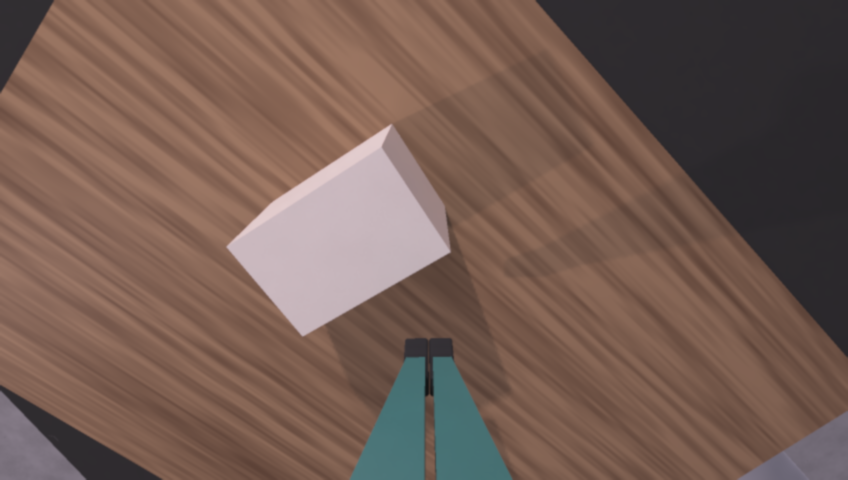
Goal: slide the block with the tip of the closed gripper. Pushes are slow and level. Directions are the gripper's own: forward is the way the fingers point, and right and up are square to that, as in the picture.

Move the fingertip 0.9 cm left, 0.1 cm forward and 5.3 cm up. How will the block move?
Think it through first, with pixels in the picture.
The push goes from (428, 347) to (395, 198).
In the picture, it goes mostly up.
The center of mass is at (350, 223). Projected to the push's height, it's at (345, 234).
The push's line passes right of the center of mass.
Pushing up, right of the center of mass, turns it counterclockwise.
Answer: It slides, and turns counterclockwise by about 40° (seen from above).

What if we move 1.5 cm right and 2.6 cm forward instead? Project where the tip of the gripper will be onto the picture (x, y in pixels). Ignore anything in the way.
(465, 307)

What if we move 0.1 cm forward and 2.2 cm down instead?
(429, 396)
